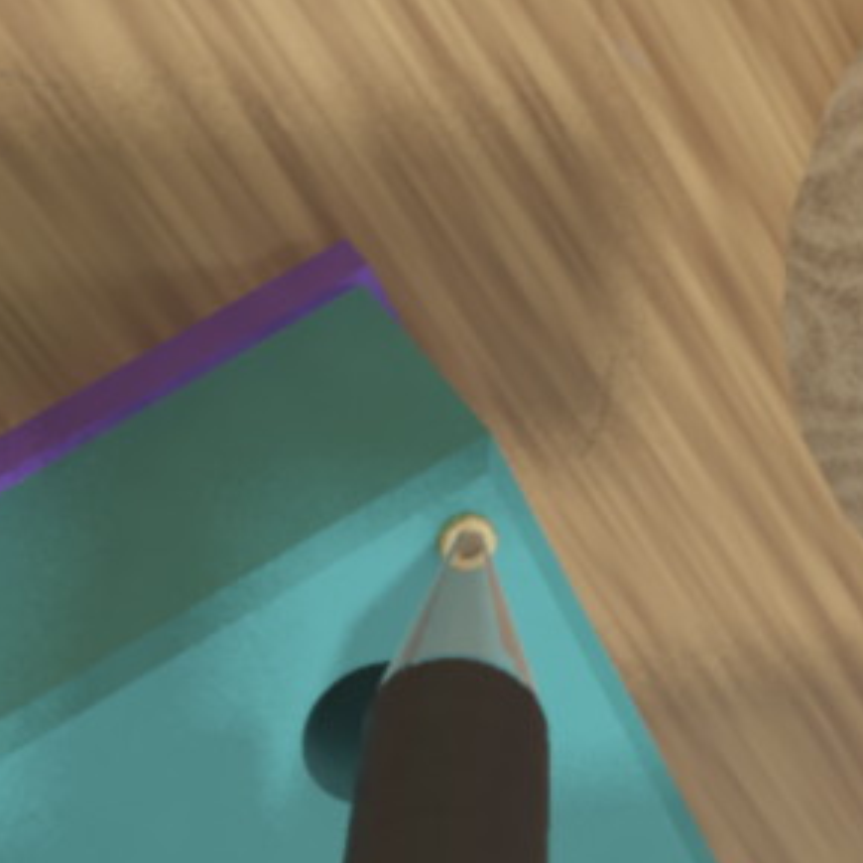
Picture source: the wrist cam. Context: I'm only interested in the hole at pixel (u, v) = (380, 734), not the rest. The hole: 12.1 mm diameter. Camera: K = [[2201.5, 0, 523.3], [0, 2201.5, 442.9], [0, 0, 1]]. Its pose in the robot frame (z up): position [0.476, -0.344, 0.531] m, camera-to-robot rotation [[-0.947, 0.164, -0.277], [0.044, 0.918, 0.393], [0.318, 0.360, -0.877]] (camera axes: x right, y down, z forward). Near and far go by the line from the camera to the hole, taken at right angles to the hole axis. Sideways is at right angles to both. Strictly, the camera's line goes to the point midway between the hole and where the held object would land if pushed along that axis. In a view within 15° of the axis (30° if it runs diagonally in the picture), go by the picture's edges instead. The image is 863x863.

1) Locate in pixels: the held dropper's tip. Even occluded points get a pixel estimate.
x=470, y=541

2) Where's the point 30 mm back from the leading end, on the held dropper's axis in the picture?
x=452, y=780

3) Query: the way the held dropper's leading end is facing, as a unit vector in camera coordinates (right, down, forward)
[0.01, -0.41, 0.91]

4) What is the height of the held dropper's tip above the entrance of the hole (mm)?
6.5 mm

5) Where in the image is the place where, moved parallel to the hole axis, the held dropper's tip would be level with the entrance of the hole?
x=443, y=505

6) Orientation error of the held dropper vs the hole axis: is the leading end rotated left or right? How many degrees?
right, 18 degrees

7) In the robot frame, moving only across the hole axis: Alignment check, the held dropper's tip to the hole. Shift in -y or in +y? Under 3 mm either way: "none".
+y

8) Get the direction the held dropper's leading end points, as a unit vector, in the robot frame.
[-0.33, -0.02, -0.94]

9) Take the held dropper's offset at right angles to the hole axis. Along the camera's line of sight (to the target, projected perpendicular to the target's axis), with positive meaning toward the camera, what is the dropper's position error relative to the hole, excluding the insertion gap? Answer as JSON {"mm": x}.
{"mm": 13.5}

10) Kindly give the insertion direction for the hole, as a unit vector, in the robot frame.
[0.00, 0.00, -1.00]

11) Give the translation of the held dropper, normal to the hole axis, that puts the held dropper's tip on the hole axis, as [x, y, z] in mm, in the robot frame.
[6.0, 17.6, 0.0]
